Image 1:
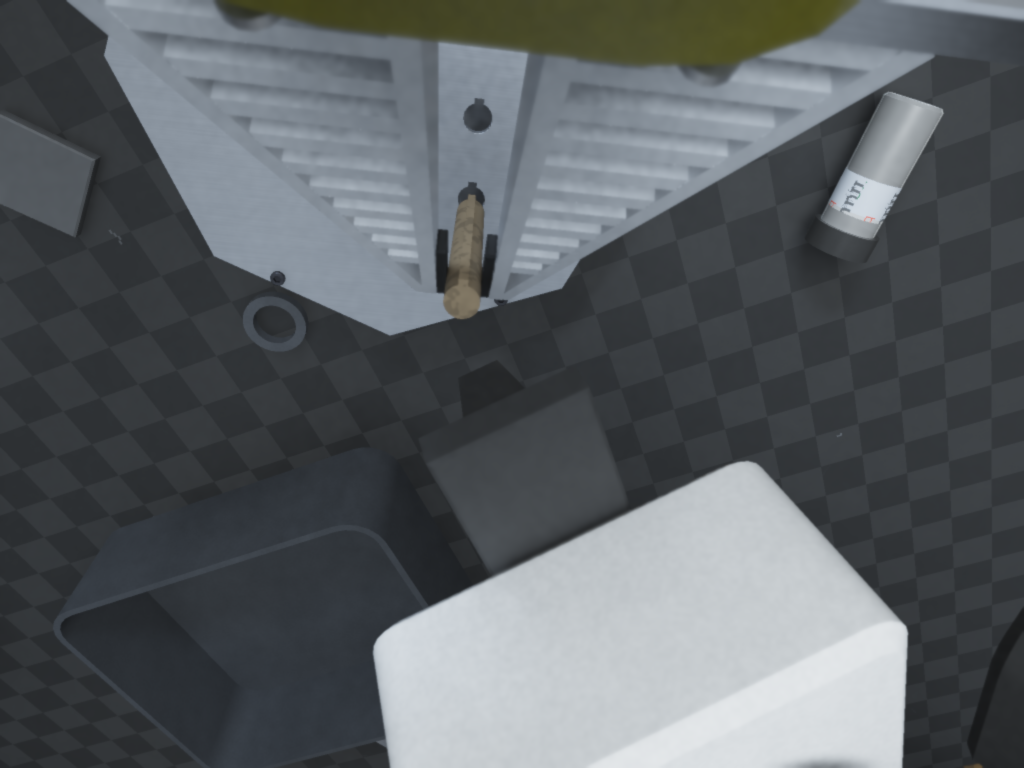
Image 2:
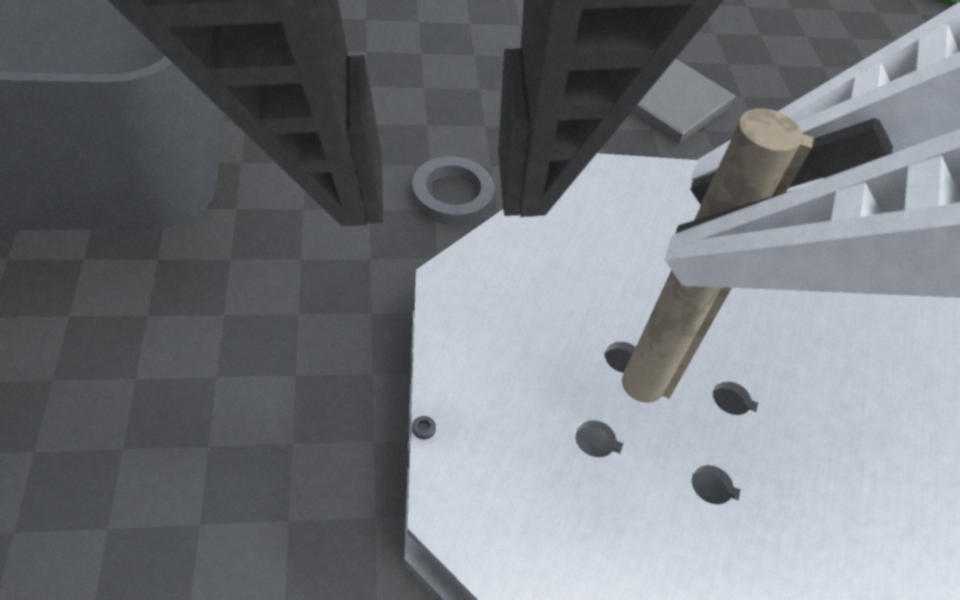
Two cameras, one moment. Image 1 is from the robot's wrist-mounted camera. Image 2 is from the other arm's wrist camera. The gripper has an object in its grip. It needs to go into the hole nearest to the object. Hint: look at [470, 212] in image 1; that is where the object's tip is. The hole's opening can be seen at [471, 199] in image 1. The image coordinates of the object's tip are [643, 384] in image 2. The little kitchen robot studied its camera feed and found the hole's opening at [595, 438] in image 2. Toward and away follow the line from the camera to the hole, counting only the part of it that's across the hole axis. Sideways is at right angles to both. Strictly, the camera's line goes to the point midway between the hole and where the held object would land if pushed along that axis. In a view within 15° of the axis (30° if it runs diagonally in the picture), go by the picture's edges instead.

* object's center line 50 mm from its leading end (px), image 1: [462, 290]
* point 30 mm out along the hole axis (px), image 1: [468, 235]
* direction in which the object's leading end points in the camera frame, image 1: [-0.02, -0.53, 0.85]
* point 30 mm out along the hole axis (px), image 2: [636, 350]
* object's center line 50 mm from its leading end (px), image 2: [752, 166]
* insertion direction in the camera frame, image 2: [-0.10, 0.60, 0.79]
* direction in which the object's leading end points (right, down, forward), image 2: [-0.11, 0.61, 0.79]
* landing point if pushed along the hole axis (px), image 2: [612, 445]
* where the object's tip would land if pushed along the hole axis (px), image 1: [472, 188]
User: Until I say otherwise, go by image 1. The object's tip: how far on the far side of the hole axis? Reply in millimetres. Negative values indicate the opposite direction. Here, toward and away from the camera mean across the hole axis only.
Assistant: -3.4
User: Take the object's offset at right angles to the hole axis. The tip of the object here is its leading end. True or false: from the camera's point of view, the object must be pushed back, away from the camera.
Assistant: True
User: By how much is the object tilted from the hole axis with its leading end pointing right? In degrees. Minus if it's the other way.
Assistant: 0
